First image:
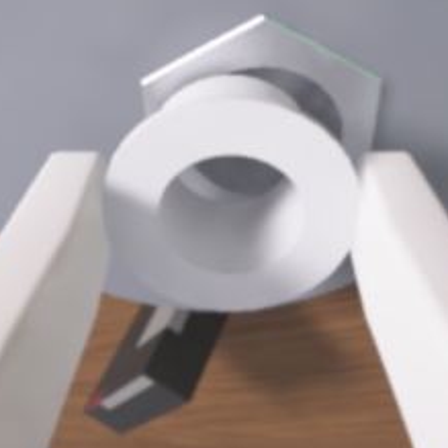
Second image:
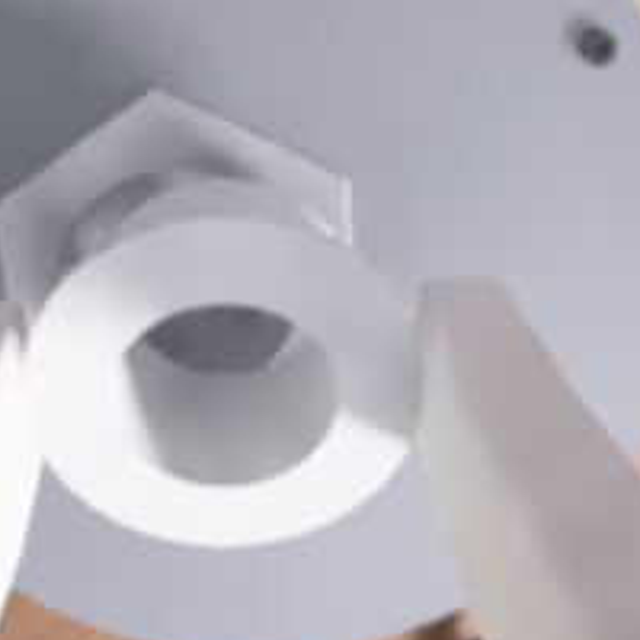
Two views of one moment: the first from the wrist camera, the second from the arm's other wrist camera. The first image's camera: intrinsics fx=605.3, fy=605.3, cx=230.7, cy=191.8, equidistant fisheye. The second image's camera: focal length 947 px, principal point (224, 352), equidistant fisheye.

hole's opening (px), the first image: (262, 136)
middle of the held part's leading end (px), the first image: (231, 150)
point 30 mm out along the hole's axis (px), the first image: (267, 255)
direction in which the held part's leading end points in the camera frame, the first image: [0.00, -0.56, 0.83]
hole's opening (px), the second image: (176, 290)
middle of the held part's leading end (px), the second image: (224, 295)
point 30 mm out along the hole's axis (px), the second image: (163, 408)
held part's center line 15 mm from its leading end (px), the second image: (224, 368)
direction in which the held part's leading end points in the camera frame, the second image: [0.00, -0.56, 0.83]
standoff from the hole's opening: 3.9 mm
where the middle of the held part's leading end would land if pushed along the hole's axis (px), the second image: (224, 283)
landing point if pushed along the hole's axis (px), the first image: (231, 138)

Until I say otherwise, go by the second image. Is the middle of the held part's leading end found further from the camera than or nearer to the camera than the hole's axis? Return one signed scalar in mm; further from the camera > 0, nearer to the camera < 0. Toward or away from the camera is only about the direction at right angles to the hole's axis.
-1.1

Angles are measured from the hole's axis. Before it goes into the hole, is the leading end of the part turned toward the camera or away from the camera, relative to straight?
toward

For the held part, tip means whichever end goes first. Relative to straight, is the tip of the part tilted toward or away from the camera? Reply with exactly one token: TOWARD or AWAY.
TOWARD

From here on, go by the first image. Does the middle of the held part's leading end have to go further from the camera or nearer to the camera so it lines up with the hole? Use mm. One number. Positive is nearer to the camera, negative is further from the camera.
0.3
